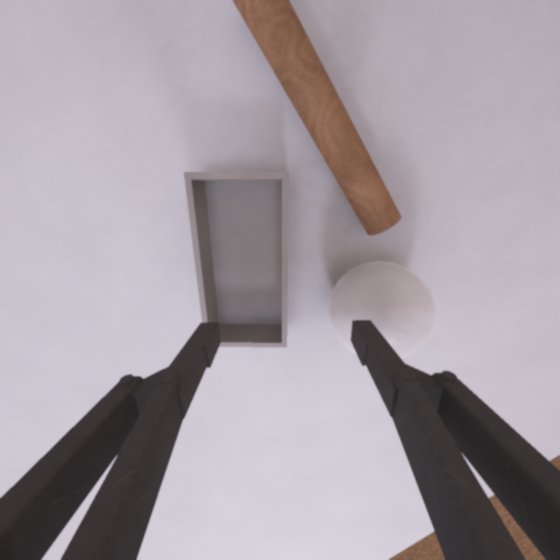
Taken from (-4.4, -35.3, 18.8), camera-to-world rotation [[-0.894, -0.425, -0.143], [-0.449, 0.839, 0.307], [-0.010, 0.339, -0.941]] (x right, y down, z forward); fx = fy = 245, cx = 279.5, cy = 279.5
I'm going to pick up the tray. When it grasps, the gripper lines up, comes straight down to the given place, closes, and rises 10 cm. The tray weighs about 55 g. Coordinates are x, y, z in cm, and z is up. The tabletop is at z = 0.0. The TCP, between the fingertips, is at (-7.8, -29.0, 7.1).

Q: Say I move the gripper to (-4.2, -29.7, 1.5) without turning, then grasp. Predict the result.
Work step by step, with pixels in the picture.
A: Open fingertips: (195, 264) and (293, 262)
Their height above the table: 1.5 cm
Way in: clear.
The fingers overlap it by 1.5 cm from their tips.
Width at the pads: 6.2 cm
Once gripped, the pads press on it head-on.
Weight: about 55 g
Center of mass: (245, 262), 0.0 cm horizontally from the middle of where it's gripped
The pads can hold that.
Answer: It's held firmly, and lifts cleanly.
